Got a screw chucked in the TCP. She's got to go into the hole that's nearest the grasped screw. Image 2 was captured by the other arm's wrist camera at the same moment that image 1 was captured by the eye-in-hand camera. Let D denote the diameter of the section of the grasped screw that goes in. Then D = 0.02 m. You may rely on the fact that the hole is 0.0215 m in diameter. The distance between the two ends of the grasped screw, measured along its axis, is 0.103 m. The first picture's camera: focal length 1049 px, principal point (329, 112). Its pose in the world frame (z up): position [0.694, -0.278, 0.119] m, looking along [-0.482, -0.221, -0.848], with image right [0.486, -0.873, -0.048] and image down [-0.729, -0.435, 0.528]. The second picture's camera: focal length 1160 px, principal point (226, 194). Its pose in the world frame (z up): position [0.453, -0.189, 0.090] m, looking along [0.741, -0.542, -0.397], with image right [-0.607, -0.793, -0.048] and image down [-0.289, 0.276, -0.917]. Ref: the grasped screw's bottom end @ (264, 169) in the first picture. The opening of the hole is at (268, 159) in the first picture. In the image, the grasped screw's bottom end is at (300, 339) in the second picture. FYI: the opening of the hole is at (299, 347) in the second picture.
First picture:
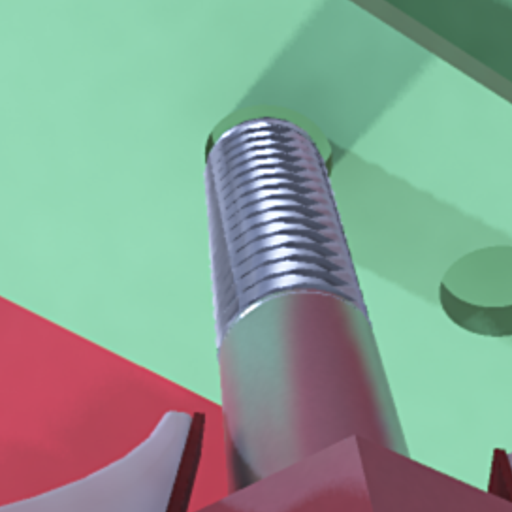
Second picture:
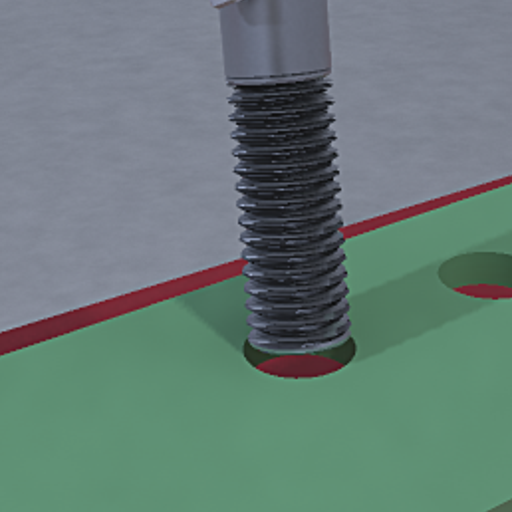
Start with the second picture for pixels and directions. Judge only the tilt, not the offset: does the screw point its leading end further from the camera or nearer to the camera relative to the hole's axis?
Nearer
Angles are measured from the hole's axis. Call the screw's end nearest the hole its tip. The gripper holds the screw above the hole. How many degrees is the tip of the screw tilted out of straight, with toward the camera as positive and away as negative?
+12.7°
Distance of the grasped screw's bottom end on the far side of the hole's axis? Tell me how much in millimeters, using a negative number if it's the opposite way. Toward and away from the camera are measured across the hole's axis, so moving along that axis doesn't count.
-0.7
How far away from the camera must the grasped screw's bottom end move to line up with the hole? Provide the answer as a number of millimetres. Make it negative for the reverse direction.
0.7
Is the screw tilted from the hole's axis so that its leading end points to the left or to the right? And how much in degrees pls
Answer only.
Right, 3.0°
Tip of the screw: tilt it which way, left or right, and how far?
3.0° to the left
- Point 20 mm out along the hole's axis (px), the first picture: (255, 234)
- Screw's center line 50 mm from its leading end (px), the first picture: (298, 356)
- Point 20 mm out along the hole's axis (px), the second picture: (296, 253)
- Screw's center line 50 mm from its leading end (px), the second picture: (278, 74)
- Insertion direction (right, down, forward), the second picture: [0.05, 0.92, 0.40]
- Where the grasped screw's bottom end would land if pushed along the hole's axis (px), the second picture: (300, 349)
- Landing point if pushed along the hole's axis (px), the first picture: (265, 161)
